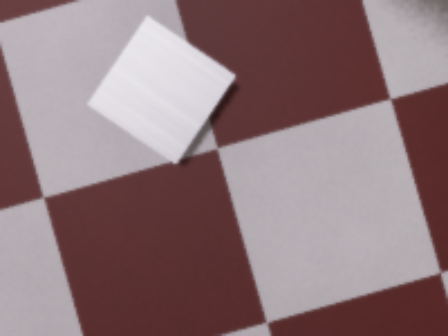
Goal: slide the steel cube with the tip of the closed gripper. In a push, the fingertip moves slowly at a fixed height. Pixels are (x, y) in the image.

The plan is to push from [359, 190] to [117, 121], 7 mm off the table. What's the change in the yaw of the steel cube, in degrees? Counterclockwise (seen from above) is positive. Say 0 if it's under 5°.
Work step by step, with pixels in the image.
In the image, it goes mostly left.
The center of mass is at [161, 89].
The push's line passes below the center of mass.
Pushing left, below the center of mass, turns it clockwise.
Answer: -34
